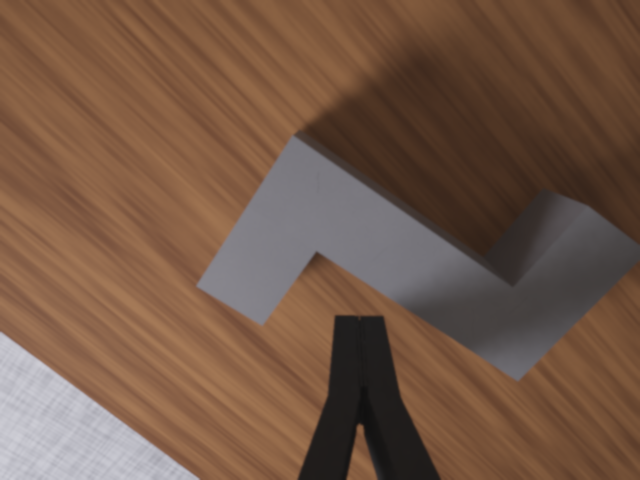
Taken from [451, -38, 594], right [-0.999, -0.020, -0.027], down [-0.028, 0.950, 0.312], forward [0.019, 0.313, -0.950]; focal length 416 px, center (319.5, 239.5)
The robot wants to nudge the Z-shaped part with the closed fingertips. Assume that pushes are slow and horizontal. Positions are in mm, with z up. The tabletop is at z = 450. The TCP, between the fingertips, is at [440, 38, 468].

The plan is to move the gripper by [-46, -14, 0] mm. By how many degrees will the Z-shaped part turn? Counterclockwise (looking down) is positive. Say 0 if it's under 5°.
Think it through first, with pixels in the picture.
The push goes from [357, 336] to [497, 303].
In the picture, it goes mostly right.
The center of mass is at [407, 254]. Projected to the push's height, it's at [410, 259].
The push's line passes below the center of mass.
Pushing right, below the center of mass, turns it counterclockwise.
Answer: 21

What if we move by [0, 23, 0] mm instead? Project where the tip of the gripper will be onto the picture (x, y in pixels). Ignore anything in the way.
[354, 392]

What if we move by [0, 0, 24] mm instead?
[362, 380]

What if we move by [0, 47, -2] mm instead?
[351, 441]
